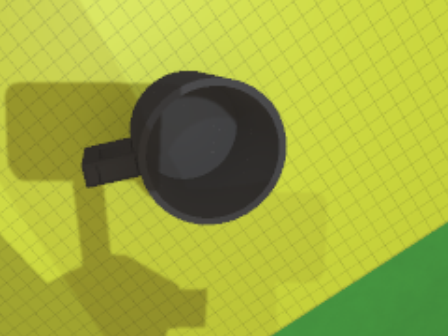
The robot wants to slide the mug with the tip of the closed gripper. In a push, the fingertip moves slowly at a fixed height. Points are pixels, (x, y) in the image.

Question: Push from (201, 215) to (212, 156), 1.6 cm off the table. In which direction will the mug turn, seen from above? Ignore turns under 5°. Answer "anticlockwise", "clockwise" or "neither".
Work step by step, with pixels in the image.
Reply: In the image, it goes mostly up.
The center of mass is at (183, 140). Projected to the push's height, it's at (178, 134).
The push's line passes right of the center of mass.
Pushing up, right of the center of mass, turns it counterclockwise.
Answer: anticlockwise
